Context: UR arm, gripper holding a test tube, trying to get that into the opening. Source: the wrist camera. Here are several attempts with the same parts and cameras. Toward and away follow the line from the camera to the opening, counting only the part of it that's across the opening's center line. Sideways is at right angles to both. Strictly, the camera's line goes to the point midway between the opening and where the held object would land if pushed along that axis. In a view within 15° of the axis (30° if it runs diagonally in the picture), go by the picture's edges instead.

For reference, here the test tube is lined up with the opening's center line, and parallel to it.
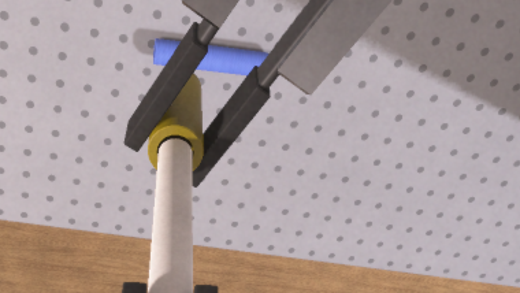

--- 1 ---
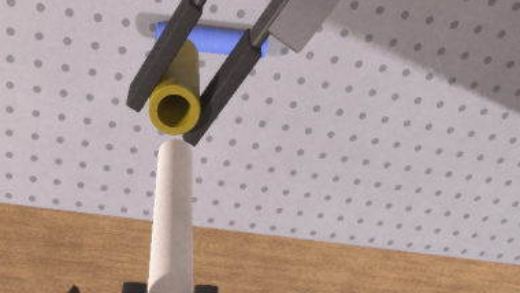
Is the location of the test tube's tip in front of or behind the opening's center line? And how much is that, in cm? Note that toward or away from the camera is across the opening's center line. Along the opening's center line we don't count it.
0.36 cm behind
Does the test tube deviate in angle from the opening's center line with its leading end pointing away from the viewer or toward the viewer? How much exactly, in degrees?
0°
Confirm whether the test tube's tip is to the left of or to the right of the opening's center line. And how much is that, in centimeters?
0.10 cm right

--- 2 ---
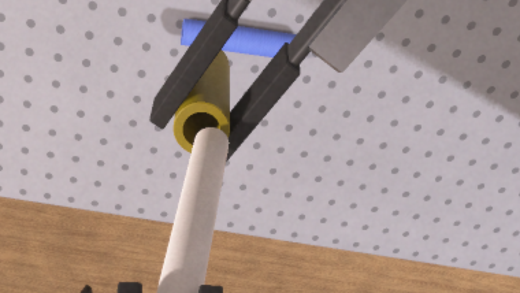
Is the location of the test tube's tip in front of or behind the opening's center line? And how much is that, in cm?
0.25 cm behind
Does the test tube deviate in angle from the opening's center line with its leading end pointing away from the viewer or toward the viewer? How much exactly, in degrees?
2° toward
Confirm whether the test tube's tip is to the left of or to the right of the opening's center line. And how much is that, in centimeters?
0.37 cm right

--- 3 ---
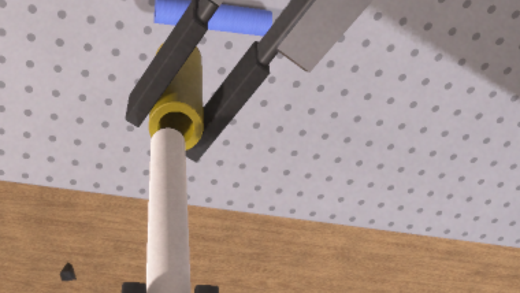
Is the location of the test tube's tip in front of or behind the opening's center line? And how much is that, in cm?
0.01 cm in front
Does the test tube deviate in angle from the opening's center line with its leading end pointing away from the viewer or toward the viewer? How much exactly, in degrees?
1° away
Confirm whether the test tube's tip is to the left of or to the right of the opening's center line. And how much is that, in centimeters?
0.24 cm left

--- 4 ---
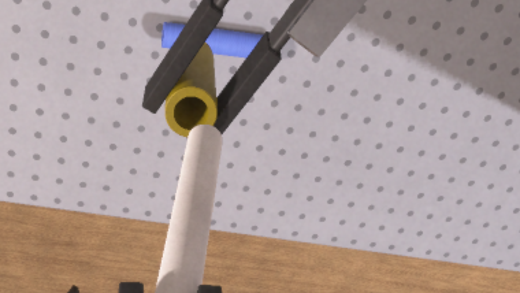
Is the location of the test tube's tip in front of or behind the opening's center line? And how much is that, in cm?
0.14 cm in front
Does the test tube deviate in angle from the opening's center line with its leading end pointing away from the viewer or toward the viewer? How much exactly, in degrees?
4° toward
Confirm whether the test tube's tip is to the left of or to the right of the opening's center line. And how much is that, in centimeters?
0.48 cm right

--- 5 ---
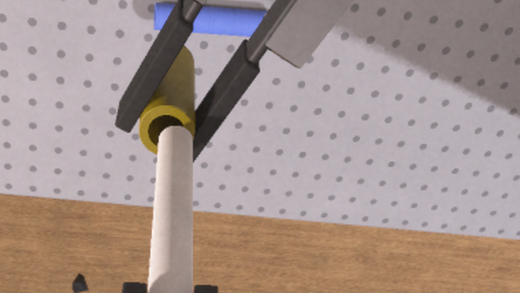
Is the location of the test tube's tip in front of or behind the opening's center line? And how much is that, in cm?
0.03 cm behind
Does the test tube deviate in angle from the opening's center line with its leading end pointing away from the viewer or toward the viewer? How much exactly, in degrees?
0°
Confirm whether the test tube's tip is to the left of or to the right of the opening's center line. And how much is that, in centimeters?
0.32 cm right

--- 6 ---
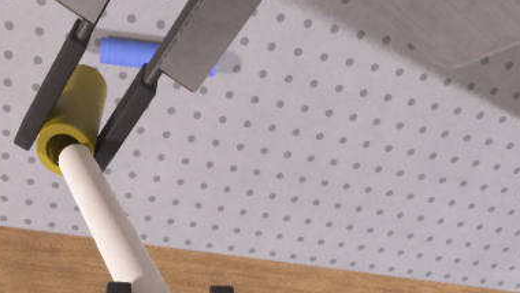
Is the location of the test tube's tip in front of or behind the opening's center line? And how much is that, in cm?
0.04 cm behind
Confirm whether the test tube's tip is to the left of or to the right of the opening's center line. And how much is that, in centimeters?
0.39 cm right

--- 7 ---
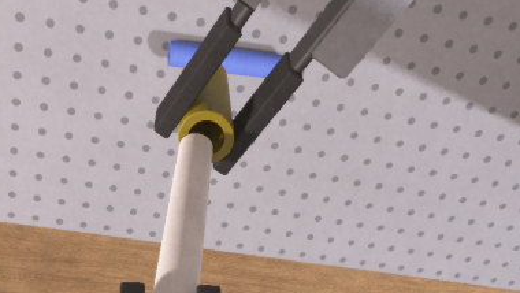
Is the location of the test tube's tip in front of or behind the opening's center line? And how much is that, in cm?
0.20 cm behind
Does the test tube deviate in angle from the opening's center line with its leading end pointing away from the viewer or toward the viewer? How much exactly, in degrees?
3° toward
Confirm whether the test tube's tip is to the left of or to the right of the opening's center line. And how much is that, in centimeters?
0.34 cm left
